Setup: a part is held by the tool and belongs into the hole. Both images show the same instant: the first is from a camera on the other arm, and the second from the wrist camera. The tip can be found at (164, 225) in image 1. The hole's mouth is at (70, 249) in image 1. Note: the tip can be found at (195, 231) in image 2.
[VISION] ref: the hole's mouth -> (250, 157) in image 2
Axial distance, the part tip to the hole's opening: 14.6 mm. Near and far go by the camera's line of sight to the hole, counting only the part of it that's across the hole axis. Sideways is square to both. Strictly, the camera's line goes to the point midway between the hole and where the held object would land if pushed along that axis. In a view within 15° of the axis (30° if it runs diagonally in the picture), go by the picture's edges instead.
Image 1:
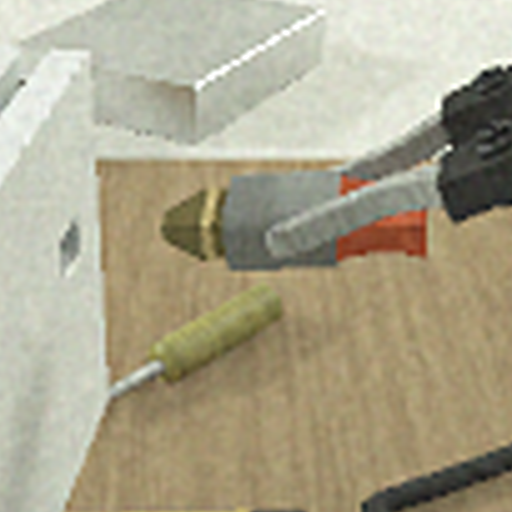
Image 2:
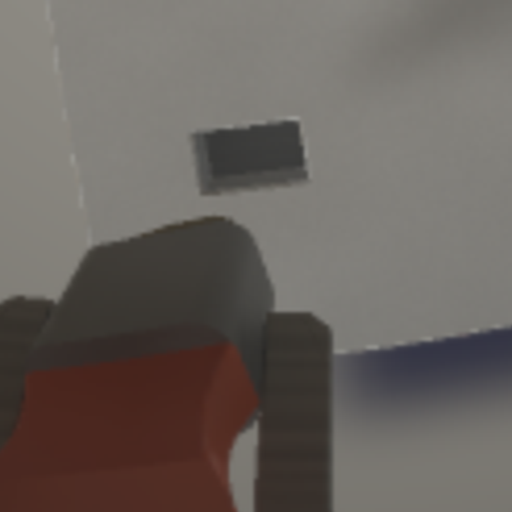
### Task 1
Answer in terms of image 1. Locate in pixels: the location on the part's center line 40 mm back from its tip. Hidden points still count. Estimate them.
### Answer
(415, 214)

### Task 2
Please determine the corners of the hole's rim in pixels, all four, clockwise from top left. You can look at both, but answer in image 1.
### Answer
(77, 214), (80, 253), (62, 286), (59, 246)

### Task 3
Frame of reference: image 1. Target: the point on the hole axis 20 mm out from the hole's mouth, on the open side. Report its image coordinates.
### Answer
(192, 259)

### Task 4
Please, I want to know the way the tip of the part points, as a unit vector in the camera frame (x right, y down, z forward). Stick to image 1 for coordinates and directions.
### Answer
[-0.98, 0.00, 0.19]

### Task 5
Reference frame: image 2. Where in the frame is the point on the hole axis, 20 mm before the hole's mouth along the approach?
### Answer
(226, 211)

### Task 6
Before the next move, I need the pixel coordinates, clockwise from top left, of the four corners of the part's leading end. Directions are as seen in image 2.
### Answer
(168, 224), (213, 215), (221, 238), (177, 247)

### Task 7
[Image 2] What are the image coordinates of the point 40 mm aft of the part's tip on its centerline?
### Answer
(103, 494)

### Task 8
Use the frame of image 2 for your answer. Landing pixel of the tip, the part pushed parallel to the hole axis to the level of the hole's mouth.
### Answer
(216, 190)

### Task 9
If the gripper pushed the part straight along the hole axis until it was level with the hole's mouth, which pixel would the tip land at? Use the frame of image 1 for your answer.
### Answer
(75, 219)

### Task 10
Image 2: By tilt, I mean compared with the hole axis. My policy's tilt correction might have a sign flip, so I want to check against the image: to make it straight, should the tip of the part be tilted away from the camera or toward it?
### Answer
The tip should be tilted away from the camera.

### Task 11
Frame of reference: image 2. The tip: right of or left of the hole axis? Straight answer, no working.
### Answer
Left

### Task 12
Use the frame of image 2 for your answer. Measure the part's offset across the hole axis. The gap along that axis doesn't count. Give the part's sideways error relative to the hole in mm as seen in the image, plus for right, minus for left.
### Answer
-2 mm

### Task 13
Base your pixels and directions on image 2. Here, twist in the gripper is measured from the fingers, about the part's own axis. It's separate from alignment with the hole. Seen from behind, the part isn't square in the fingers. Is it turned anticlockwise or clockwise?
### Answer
anticlockwise

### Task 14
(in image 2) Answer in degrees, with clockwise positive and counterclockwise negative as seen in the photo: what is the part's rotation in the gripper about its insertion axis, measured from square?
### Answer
-16°

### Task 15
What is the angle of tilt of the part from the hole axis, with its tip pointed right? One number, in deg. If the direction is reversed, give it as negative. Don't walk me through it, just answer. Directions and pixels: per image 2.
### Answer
-3

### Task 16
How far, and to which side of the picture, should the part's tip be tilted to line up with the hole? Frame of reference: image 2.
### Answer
3° to the right

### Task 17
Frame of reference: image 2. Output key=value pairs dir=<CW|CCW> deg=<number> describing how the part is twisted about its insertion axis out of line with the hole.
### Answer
dir=CCW deg=7

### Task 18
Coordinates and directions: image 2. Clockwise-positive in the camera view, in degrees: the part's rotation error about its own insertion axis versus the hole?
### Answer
-7°

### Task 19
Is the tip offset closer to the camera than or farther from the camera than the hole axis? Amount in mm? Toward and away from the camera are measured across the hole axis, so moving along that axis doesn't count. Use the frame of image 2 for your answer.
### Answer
Farther, 5 mm

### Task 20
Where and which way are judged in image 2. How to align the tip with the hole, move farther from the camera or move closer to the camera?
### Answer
Closer

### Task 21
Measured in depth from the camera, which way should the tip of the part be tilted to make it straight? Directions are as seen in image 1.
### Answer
Toward the camera

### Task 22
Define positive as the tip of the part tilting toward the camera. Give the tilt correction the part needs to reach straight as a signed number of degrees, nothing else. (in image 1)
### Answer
3
